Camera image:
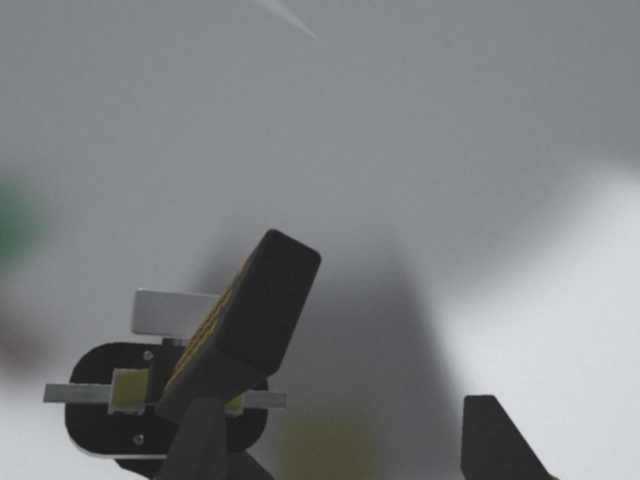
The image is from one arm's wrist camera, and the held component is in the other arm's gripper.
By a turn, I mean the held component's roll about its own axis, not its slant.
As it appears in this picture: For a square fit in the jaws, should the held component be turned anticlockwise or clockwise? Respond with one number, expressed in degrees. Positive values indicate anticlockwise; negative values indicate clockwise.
22

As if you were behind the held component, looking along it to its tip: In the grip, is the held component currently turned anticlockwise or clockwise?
anticlockwise

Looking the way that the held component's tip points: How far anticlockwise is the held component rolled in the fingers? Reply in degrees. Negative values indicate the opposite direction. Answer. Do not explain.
22
